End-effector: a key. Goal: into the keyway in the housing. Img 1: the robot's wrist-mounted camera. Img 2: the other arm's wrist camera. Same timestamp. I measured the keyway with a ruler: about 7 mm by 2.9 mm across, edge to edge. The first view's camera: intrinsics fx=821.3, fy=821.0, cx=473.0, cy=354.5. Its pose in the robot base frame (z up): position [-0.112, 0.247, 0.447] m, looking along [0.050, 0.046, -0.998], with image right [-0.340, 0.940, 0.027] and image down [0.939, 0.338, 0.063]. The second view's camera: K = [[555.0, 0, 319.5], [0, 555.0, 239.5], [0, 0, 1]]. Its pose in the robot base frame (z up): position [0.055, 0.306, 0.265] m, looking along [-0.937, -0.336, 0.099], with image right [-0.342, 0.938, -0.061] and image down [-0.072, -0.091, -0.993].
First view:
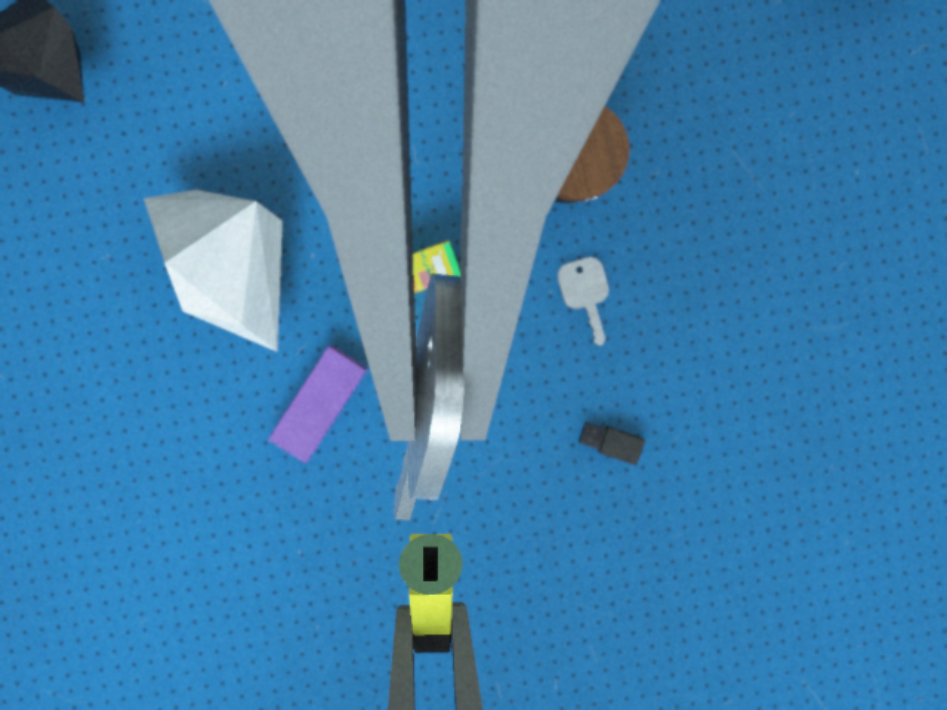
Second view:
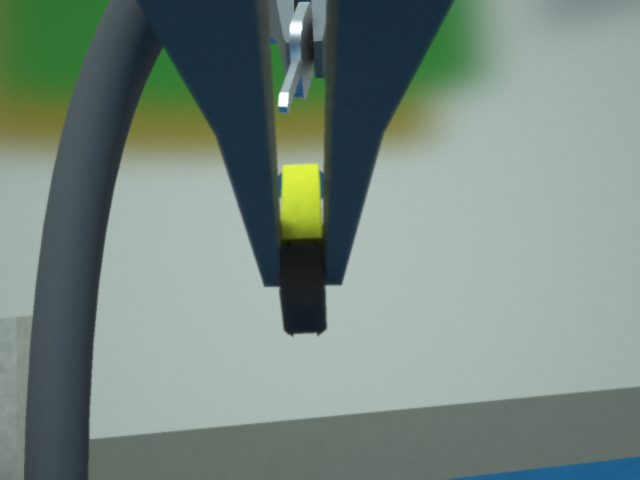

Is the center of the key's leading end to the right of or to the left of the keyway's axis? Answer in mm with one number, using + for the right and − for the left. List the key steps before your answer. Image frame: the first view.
Leading end at (400, 509), keyway at (430, 563)
Gap along the axis ≈ 29.5 mm
Pushed straight in, it lands at (406, 577)
Its miss has a component of 24.6 px to the left
Scale that way ≈ 5.2 px/mm
Offset = 24.6 / 5.2 = 4.7 mm
=> -4.7

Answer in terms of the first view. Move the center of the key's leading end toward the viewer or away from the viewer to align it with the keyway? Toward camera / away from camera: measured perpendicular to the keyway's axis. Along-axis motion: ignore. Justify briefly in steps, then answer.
The first view: leading end at (400, 509), keyway at (430, 563)
The second view: leading end at (283, 109), keyway at (301, 186)
Let g be the gap along the axis, d the offset away from the first view's camera, and s the offset to the right in the first view
s ≈ -4.7 mm
In the first view it looks 8.7 mm out along the axis: 0.38 g + 0.93 d + 0.04 s = 8.7
In the second view it looks 20.4 mm out along the axis: 0.63 g - 0.78 d - 0.02 s = 20.4
Solving: g = 29.3 mm, d = -2.4 mm
=> Away

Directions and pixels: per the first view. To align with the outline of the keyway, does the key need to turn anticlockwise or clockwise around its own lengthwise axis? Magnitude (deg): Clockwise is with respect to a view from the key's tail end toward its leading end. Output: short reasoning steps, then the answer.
Across its leading end, its midline runs from (394, 509) to (407, 510)
Matched to the keyway, that would run from (394, 509) to (407, 510)
So it's rolled about 0°
=> 0 deg

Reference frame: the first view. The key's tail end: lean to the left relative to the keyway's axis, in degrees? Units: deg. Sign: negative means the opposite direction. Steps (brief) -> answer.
Leading end at (400, 509)
30 mm back along its center line: (427, 409)
If it were straight, that would be at (391, 410)
The difference has a component of 35.8 px to the right
At about 7.48 px/mm, that's 35.8 / 7.48 = 4.8 mm
Its tail end leans asin(4.8 / 30) = 9° that way, so its leading end points to the left
=> -9
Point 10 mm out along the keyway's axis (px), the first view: (430, 542)
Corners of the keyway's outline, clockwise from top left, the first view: (423, 546), (438, 546), (438, 581), (423, 581)
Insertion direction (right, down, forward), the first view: [-0.03, 0.59, 0.80]
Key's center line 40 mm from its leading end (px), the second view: (304, 44)
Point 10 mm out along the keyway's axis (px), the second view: (301, 160)
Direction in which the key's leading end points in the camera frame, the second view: [-0.13, 0.69, -0.72]
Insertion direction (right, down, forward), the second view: [0.03, 0.70, -0.71]
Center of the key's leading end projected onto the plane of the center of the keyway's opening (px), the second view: (281, 177)
